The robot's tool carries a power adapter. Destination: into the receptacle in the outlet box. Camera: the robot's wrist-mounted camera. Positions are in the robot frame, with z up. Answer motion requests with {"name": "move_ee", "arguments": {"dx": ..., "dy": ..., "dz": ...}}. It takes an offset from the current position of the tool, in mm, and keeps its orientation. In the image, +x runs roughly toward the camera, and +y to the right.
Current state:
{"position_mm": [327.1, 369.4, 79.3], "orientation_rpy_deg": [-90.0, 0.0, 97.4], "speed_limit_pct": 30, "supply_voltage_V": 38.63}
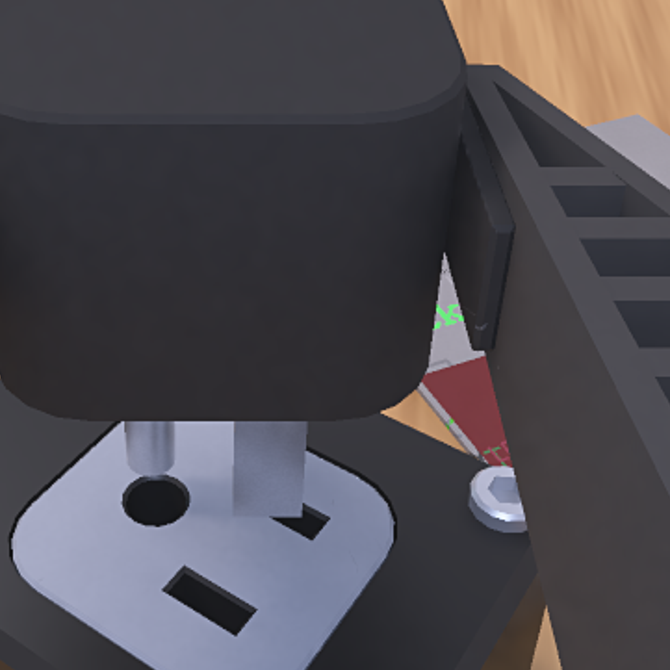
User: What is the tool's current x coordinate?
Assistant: 327.1 mm

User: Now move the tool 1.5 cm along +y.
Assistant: {"name": "move_ee", "arguments": {"dx": 0.0, "dy": 15.0, "dz": 0.0}}
